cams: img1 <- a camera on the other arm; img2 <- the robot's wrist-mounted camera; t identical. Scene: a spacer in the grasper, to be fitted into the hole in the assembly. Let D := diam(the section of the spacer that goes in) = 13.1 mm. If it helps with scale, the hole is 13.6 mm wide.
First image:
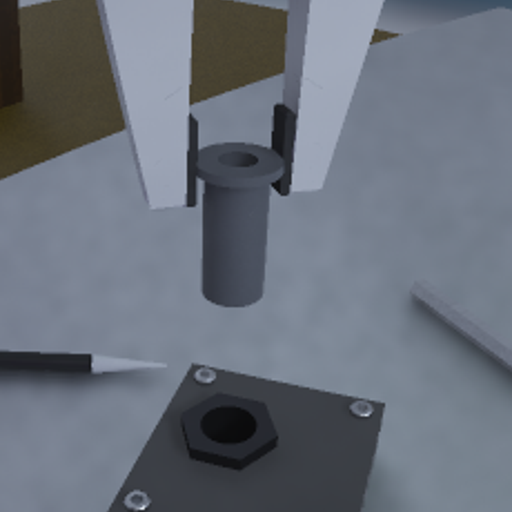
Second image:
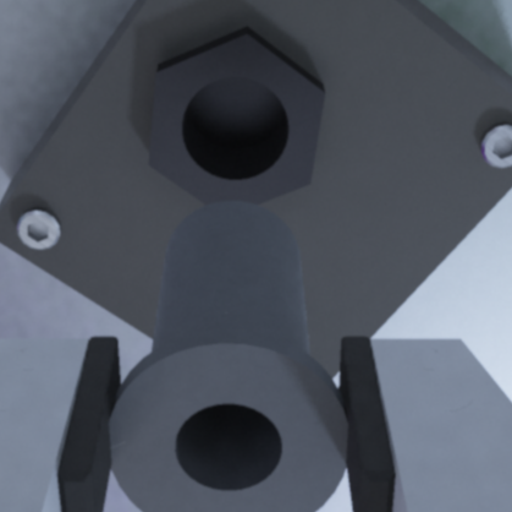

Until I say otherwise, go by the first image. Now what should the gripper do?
It's lined up and straight, so slide it straight in.
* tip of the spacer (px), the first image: (232, 290)
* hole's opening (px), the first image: (228, 424)
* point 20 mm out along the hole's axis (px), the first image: (230, 358)
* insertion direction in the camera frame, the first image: [-0.08, 0.84, 0.54]
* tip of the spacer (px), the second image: (232, 263)
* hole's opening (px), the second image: (235, 129)
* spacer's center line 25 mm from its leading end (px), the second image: (229, 411)
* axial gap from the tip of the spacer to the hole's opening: 37.9 mm
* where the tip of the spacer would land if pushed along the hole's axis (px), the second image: (236, 129)
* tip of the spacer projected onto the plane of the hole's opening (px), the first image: (229, 424)

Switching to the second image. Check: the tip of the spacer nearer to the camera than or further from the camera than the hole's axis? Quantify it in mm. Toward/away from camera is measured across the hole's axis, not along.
nearer, 0.1 mm
